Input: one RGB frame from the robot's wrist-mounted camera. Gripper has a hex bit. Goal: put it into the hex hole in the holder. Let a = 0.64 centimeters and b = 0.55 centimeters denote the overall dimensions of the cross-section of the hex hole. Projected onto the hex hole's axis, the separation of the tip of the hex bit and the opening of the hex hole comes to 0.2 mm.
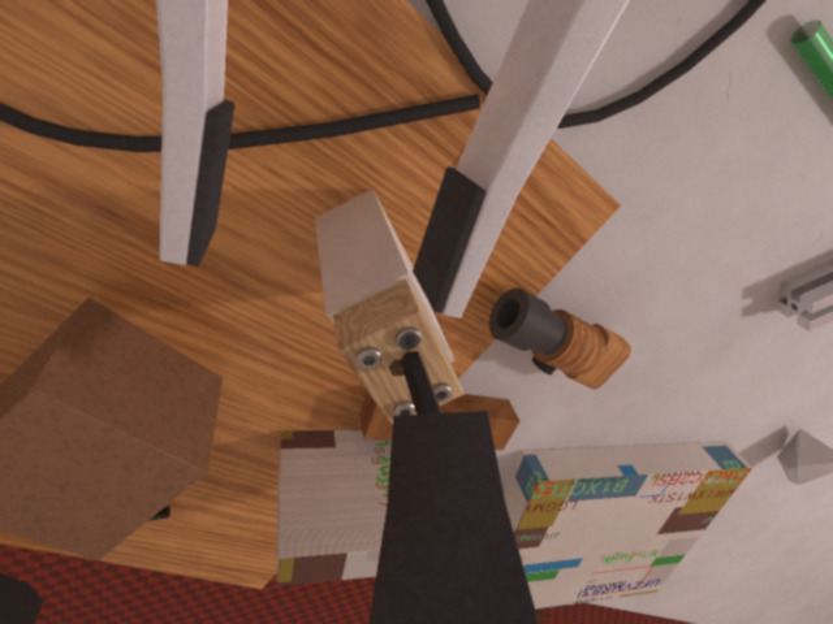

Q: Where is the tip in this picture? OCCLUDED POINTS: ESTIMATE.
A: [410, 358]
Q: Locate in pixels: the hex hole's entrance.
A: [399, 367]
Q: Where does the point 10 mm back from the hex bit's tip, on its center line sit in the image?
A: [419, 384]
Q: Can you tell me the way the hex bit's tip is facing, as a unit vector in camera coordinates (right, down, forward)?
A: [-0.22, -0.54, 0.81]
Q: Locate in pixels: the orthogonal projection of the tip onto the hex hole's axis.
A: [399, 368]
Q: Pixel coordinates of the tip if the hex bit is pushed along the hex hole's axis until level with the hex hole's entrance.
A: [410, 358]
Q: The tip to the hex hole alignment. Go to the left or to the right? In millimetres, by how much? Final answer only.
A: 3.5 mm left
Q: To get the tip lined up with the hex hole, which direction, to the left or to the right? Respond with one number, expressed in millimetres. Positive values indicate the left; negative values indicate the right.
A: +3.5
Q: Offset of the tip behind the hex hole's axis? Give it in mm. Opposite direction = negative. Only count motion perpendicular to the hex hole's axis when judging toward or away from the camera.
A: -1.9
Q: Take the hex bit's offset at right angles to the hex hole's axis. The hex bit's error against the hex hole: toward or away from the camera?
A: Toward
